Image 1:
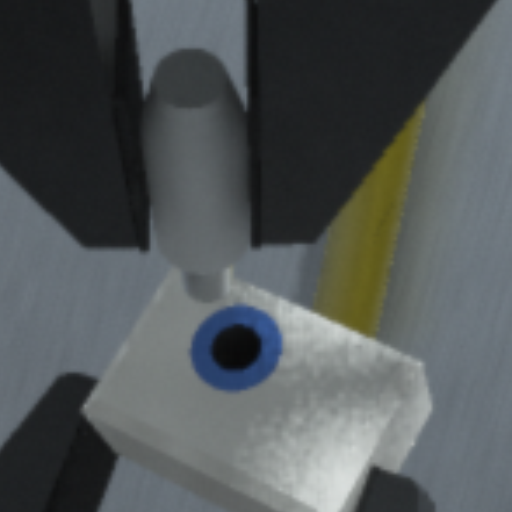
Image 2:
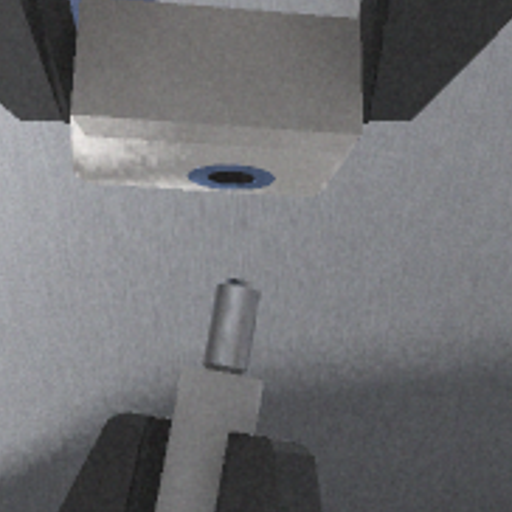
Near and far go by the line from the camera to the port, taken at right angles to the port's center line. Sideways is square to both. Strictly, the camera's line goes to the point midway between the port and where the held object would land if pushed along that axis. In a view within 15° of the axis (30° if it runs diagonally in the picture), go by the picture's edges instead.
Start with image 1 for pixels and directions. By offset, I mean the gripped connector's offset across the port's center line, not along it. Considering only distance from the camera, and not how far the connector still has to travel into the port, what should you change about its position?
Move it closer to the camera
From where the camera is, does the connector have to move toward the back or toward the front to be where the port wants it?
front
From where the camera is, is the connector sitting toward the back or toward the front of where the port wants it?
back
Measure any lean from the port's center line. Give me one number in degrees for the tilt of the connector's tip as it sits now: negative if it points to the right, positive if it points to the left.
+10°
